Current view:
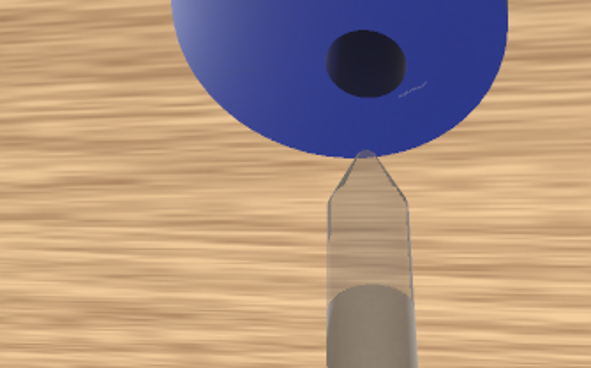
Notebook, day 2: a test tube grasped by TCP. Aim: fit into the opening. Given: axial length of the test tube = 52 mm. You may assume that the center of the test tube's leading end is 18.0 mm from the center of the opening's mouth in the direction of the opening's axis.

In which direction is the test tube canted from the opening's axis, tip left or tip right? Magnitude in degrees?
Left, 5°

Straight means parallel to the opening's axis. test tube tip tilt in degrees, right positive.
-5

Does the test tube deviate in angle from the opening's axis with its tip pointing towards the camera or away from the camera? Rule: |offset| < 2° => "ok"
ok

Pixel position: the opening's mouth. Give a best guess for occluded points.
(366, 65)

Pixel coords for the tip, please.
(366, 157)

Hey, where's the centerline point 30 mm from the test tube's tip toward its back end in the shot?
(371, 344)

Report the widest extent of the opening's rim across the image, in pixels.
81 px

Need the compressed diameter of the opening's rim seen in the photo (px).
67 px

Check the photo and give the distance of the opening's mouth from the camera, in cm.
15.3 cm

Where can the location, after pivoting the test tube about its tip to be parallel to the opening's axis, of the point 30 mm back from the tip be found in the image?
(351, 341)

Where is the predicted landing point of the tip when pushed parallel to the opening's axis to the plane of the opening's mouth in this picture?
(373, 67)
